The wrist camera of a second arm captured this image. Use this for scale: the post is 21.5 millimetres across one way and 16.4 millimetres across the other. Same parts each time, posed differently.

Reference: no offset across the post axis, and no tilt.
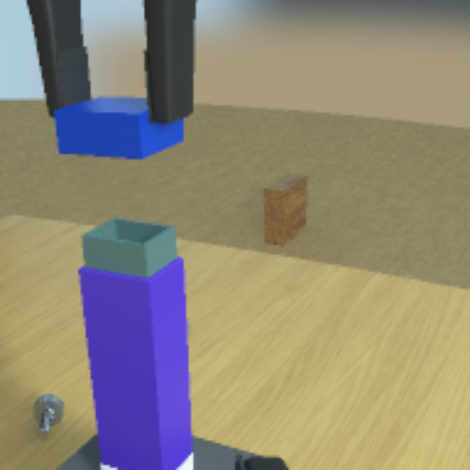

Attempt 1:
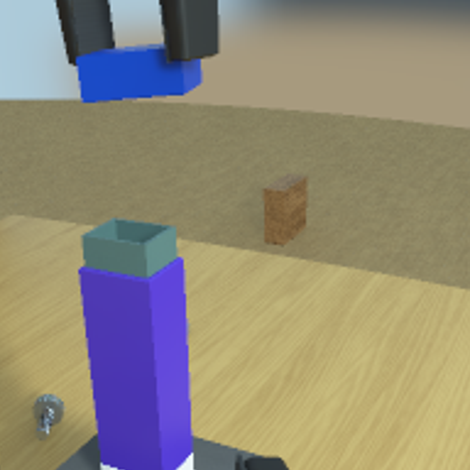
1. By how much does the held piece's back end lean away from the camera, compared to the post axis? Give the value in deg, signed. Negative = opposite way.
2.2
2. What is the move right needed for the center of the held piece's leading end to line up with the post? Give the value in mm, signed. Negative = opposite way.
-7
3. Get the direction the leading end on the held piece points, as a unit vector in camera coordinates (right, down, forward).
[0.12, 0.90, 0.42]

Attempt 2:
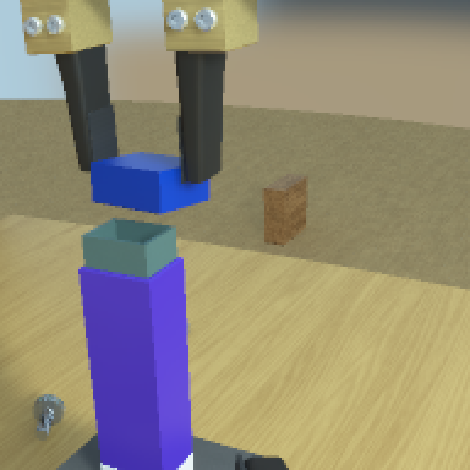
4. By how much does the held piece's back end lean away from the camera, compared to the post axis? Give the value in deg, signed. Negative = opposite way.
3.8
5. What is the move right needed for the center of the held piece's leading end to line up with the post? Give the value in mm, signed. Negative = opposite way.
-7
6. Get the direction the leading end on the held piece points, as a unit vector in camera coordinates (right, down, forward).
[0.03, 0.92, 0.40]

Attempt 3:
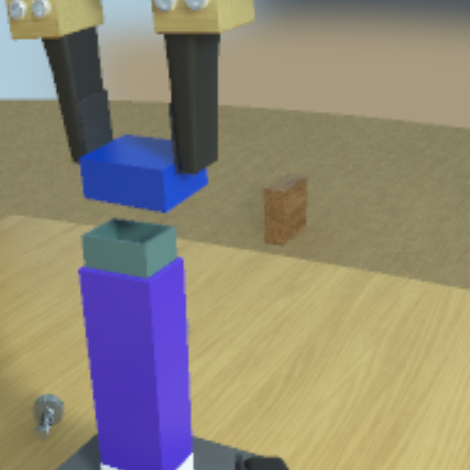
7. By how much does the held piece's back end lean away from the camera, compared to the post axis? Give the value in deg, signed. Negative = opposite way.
-5.3
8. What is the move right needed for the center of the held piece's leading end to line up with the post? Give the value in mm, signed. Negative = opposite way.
-6
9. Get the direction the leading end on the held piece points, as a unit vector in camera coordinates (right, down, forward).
[0.09, 0.84, 0.54]

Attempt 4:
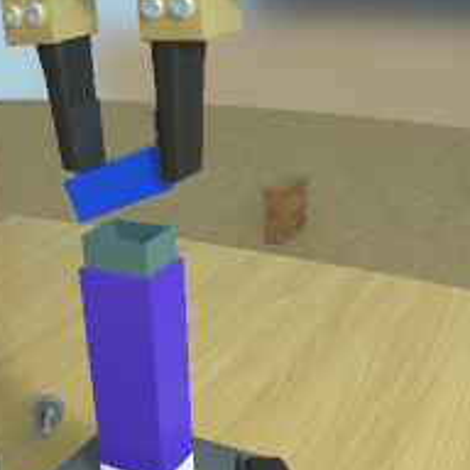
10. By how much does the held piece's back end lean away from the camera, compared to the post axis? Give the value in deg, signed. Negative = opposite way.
10.2
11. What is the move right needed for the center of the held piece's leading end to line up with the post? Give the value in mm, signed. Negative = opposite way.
-2
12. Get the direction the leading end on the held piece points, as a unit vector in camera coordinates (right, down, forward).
[0.37, 0.88, 0.28]
